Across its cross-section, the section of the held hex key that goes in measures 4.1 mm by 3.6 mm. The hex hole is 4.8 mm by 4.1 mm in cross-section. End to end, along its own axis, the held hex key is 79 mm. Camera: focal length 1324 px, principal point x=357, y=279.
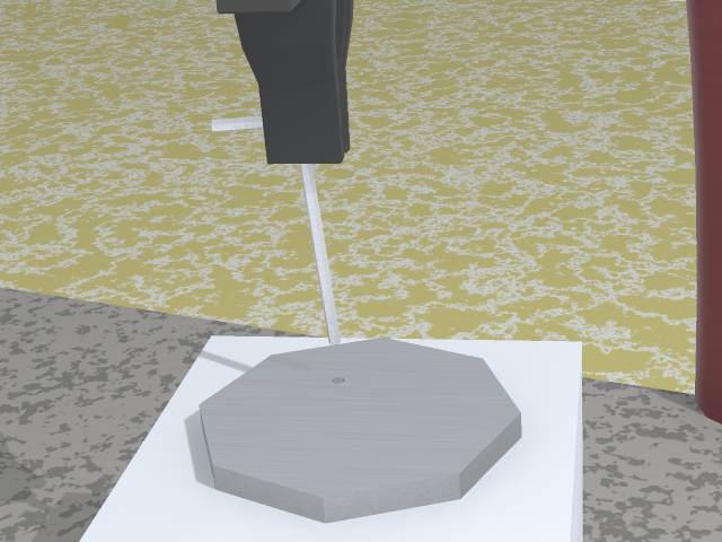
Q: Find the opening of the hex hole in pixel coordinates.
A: x=337, y=380
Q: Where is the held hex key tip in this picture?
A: x=335, y=342
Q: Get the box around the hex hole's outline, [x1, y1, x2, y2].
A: [331, 377, 344, 383]
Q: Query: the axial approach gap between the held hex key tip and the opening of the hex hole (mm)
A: 13.8 mm
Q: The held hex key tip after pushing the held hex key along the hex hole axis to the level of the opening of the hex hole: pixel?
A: x=338, y=380
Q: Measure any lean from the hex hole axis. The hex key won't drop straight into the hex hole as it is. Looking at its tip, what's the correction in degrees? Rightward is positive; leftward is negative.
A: -4°
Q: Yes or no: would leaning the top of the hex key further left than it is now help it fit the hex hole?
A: no
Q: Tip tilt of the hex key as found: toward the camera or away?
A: As found, the tip is tilted 2° away from the camera.
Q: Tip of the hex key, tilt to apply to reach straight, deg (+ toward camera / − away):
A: 2°
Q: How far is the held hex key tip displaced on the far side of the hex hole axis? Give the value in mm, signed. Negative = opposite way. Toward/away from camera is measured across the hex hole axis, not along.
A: 0.0
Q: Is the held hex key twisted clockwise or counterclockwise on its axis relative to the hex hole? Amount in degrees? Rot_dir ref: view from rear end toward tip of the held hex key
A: Unclear from this view: probably between 26° clockwise and 16° counterclockwise. I'd look again from closer, or from another side.
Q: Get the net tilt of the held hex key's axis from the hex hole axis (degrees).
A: 4°
